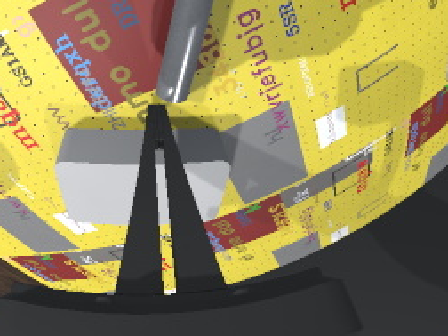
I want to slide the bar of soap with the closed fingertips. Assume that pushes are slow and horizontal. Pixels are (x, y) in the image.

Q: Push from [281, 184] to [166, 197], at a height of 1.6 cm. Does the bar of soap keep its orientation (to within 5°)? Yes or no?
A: No
